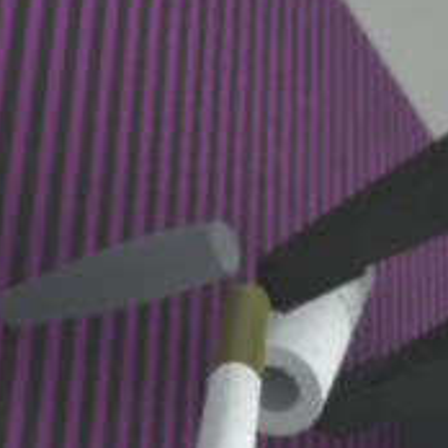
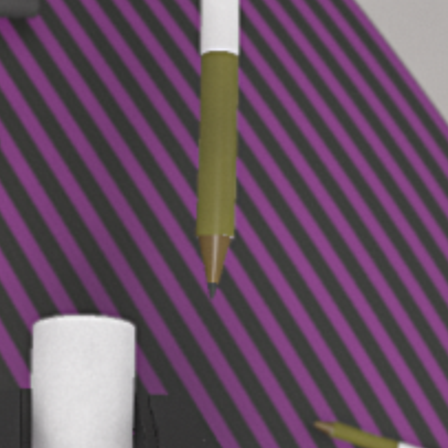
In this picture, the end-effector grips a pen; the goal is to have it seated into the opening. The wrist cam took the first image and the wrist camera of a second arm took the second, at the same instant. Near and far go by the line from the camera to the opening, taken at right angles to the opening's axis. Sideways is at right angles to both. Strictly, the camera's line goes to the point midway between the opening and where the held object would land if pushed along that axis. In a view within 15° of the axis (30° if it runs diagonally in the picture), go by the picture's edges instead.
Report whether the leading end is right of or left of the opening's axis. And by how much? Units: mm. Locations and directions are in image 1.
12.2 mm left

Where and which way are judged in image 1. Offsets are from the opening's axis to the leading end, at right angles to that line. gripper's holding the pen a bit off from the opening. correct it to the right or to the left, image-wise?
to the right

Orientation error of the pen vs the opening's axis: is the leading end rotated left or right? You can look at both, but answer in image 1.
left

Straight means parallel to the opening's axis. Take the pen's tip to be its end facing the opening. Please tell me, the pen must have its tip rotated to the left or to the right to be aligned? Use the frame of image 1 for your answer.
To the right.

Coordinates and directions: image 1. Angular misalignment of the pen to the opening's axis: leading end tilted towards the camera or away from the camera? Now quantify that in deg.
9 degrees away

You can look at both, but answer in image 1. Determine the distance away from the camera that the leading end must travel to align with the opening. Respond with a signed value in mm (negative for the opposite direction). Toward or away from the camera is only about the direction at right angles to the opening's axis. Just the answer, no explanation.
+20.7

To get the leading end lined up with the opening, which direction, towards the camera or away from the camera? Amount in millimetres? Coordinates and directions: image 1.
20.7 mm away
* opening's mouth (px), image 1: (272, 391)
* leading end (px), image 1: (251, 281)
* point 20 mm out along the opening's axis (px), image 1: (247, 444)
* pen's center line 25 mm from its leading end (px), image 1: (243, 332)
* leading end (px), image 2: (211, 298)
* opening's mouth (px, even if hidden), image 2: (84, 325)
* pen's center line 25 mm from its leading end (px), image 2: (217, 166)
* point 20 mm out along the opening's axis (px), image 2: (86, 224)
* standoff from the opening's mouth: 4.8 mm
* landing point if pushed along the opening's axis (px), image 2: (212, 323)
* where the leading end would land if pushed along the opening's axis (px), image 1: (257, 271)
